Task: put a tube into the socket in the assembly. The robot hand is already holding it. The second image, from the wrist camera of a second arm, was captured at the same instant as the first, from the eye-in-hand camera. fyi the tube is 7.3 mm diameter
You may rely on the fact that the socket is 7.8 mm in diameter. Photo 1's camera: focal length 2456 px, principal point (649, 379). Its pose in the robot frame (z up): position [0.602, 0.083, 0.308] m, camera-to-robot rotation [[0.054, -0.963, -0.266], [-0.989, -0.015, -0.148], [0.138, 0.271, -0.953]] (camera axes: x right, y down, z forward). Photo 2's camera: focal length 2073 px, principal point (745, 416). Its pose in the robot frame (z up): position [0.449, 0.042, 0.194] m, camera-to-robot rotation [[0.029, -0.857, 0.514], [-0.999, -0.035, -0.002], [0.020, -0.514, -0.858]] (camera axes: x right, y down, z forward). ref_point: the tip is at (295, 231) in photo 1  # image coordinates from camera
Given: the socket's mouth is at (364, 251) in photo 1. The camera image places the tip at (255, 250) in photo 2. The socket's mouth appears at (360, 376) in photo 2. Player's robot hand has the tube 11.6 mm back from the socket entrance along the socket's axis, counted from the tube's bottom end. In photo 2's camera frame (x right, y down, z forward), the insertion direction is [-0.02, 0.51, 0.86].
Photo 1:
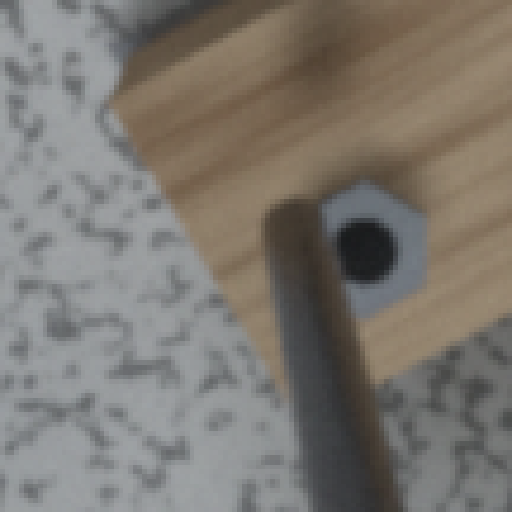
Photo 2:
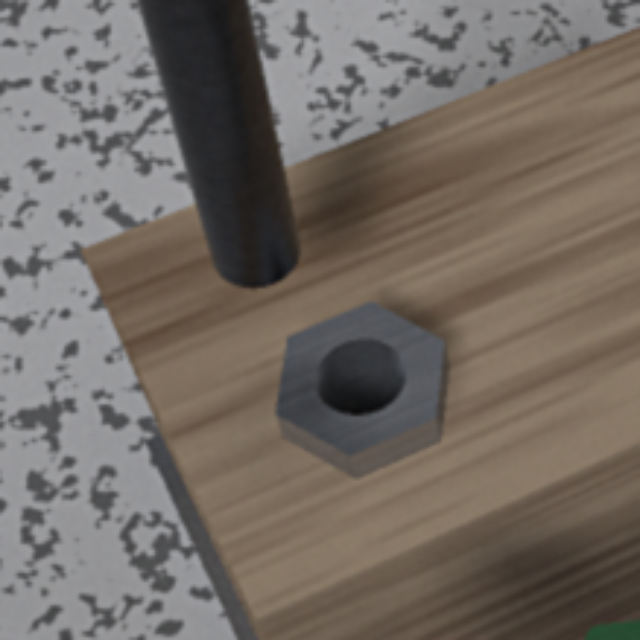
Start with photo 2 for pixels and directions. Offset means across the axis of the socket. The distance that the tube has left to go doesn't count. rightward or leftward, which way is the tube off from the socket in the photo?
leftward
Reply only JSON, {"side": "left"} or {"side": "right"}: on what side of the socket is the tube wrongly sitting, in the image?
{"side": "left"}
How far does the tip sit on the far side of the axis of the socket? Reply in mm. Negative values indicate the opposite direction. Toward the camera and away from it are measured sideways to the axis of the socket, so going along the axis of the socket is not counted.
+7.0
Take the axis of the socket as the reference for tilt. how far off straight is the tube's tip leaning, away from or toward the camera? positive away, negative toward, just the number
+4.5°
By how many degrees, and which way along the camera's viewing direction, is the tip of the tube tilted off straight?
4.5° away from the camera
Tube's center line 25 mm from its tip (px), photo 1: (311, 303)
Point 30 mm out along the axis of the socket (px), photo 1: (372, 319)
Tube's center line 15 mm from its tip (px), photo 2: (229, 145)
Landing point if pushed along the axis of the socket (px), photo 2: (280, 328)
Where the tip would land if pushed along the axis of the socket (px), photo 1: (295, 208)
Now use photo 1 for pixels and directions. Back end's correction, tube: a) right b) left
b
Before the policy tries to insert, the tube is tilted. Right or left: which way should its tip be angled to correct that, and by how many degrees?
Right, 3.2 degrees
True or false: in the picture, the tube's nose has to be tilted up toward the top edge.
False
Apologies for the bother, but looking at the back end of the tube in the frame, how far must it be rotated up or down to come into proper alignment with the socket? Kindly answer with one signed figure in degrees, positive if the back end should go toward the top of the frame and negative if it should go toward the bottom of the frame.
+3.7°
